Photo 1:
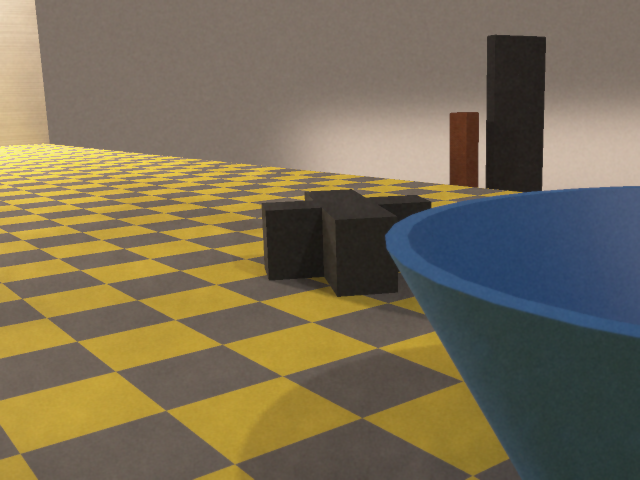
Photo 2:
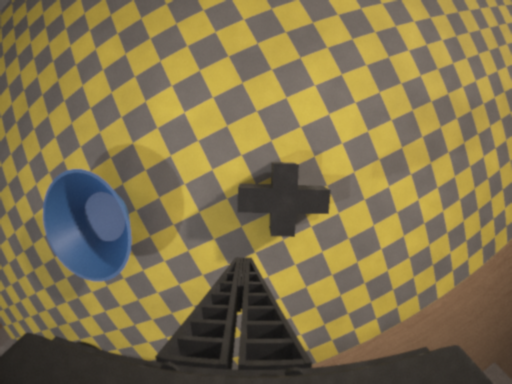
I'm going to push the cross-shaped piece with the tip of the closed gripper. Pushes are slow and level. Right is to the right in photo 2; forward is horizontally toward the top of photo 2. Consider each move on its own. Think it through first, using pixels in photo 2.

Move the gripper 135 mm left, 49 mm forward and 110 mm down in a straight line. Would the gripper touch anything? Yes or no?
Path of the gripper's tip: [243, 269] to [119, 170]
Height above the table: 122 mm to 12 mm
After 150 mm, a finger hits the bowl at [114, 192].
Answer: Yes

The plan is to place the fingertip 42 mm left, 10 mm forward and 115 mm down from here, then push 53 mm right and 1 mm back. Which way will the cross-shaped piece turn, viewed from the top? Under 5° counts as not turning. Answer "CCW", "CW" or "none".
Center of mass: [283, 198]
Path: [206, 207] to [260, 209]
Looking along the push, its line passes 13 mm right of the center of mass.
Pushing on the right turns it counterclockwise.
Answer: CCW

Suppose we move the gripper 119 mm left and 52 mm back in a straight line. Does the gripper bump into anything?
Path of the gripper's tip: [243, 269] to [90, 318]
Height above the table: 122 mm to 122 mm
Nothing is in the way.
Answer: No

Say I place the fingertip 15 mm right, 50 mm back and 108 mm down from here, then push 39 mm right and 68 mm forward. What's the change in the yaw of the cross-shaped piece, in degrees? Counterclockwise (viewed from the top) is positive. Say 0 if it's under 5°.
Center of mass: [283, 198]
Path: [263, 266] to [304, 201]
Looking along the push, its line passes 20 mm right of the center of mass.
Pushing on the right turns it counterclockwise.
Answer: 29

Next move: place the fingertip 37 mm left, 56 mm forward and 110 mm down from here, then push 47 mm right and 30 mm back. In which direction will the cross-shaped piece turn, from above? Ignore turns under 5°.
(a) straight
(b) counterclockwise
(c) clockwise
Center of mass: [283, 198]
Path: [209, 161] to [259, 192]
Looking along the push, its line passes 7 mm right of the center of mass.
Pushing on the right turns it counterclockwise.
Answer: b

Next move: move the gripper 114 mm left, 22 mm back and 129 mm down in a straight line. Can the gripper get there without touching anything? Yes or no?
Path of the gripper's tip: [243, 269] to [149, 231]
Height above the table: 122 mm to -7 mm
After 146 mm, a finger hits the bowl at [131, 240].
Answer: No
